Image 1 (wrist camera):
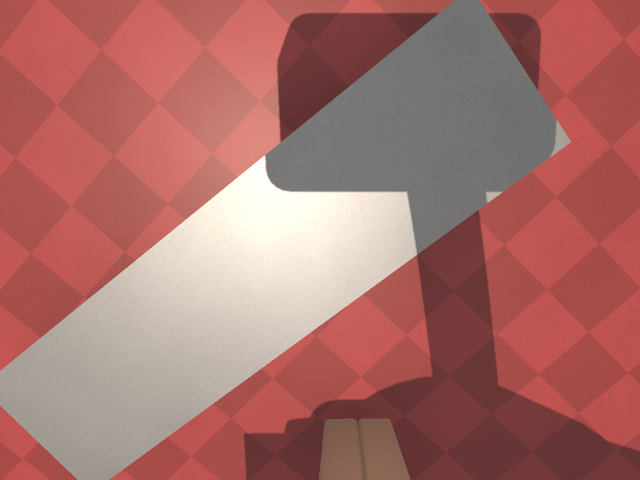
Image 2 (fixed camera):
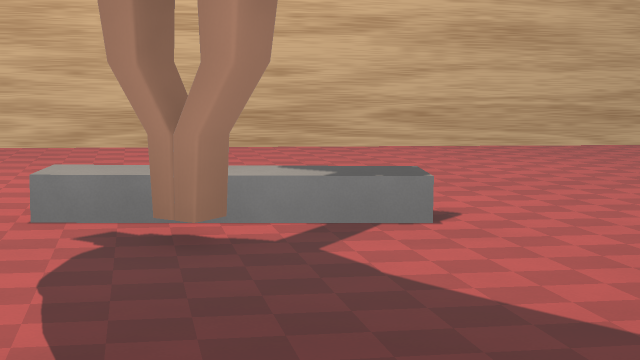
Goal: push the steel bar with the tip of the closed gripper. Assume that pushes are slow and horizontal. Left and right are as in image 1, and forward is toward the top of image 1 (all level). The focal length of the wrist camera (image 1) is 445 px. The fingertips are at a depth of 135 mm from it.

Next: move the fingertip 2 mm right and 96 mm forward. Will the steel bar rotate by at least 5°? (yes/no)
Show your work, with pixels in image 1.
The push goes from (357, 444) to (371, 118).
In image 1, it goes mostly up.
The center of mass is at (261, 262).
The push's line passes right of the center of mass.
Pushing up, right of the center of mass, turns it counterclockwise.
Answer: yes

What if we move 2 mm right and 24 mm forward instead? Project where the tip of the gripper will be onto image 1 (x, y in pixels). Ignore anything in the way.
(364, 373)

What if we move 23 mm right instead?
(433, 444)
